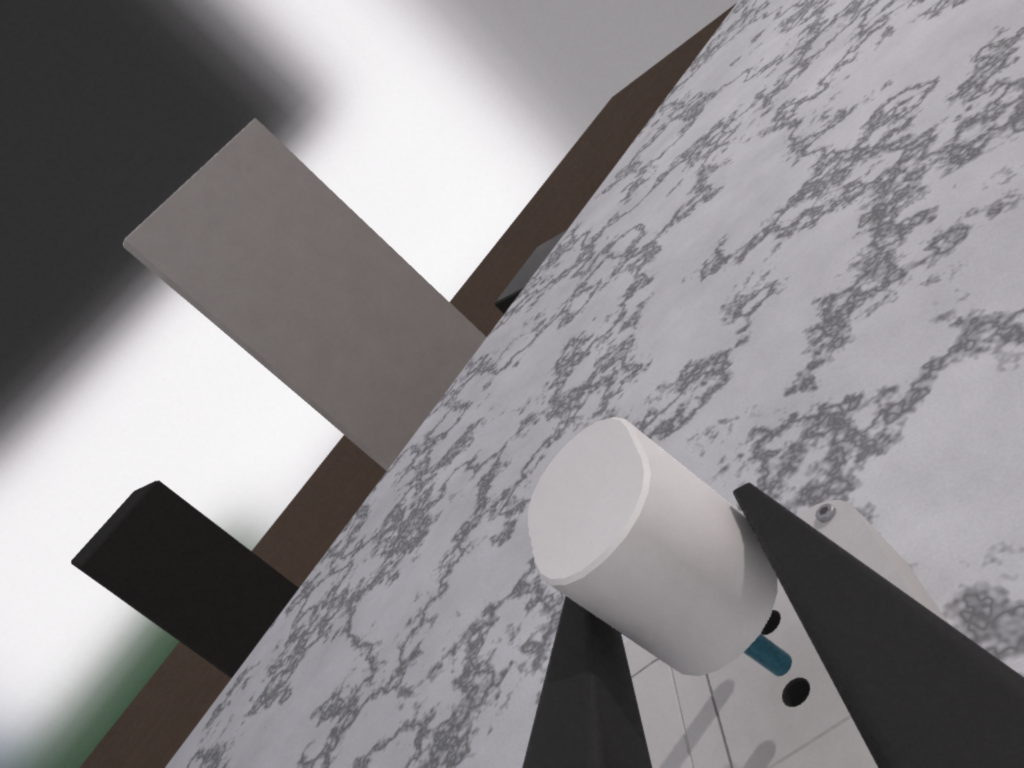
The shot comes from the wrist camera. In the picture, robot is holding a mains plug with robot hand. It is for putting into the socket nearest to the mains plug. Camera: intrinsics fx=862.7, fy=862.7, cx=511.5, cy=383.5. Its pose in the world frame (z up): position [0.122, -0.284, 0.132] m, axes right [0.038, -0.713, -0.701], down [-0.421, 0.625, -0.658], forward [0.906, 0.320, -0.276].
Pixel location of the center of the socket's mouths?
(781, 655)
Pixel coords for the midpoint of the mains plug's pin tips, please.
(763, 628)
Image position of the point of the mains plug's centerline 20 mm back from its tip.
(690, 574)
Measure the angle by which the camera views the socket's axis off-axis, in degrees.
50.1
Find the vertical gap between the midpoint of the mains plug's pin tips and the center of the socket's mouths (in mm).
8
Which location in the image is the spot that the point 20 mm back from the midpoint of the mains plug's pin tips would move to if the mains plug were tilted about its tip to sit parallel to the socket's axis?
(693, 563)
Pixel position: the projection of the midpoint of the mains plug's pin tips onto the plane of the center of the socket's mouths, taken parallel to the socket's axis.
(790, 654)
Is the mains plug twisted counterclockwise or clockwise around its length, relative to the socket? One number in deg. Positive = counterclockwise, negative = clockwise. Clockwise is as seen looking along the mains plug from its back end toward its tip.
3.6
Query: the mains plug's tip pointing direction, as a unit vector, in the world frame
[0.10, -0.06, -0.99]
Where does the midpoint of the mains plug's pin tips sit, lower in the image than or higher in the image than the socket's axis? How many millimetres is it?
1 mm higher
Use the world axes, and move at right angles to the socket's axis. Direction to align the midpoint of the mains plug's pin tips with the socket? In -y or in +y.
+y
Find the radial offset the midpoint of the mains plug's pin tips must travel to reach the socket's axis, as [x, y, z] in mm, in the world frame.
[1.1, 1.8, 0.0]
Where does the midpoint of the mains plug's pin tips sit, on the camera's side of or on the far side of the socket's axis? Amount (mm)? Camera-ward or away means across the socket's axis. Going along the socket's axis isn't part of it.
2 mm to the camera's side
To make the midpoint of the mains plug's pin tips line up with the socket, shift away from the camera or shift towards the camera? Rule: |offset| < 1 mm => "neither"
away
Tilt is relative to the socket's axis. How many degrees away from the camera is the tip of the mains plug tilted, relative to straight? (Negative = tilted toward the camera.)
4.2°
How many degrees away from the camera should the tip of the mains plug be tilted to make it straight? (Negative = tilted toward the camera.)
-4.2°
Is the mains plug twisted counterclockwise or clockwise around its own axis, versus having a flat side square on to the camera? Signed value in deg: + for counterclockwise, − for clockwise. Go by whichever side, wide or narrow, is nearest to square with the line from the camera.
-19.0
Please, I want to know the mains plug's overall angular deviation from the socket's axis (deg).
6.7
